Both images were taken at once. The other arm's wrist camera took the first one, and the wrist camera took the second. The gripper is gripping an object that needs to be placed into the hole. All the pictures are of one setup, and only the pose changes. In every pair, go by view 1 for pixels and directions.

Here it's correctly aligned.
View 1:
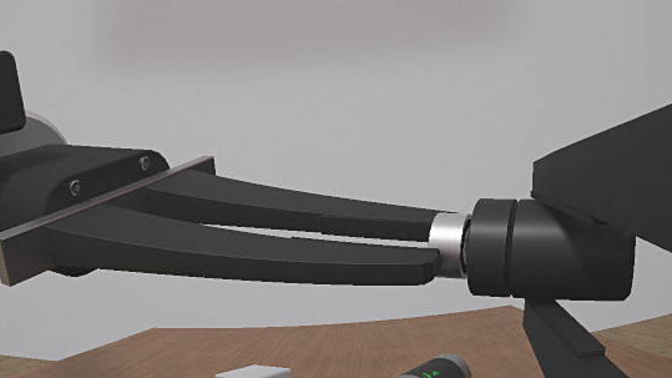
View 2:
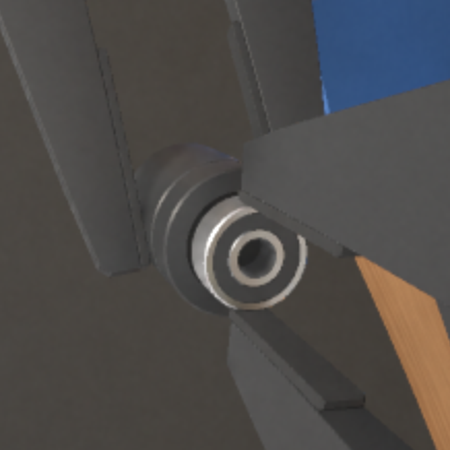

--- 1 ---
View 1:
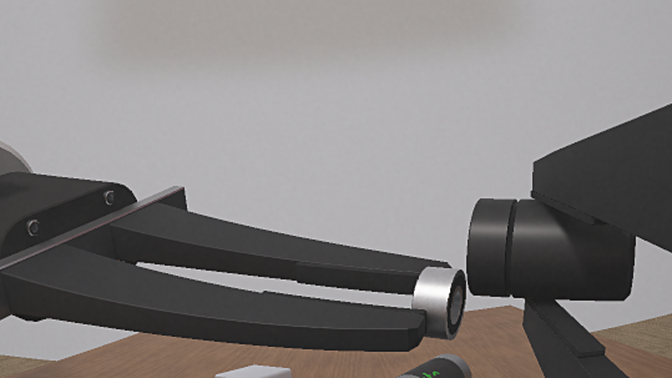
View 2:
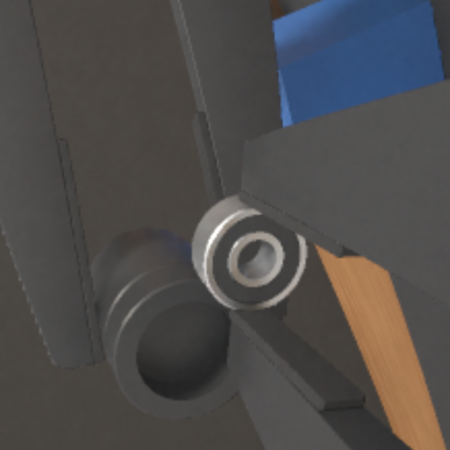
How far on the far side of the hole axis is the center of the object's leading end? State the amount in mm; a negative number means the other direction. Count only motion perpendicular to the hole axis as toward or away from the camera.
-12.7

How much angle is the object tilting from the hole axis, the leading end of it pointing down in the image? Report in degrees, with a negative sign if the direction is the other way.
1

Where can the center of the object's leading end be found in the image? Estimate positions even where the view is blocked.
(456, 304)
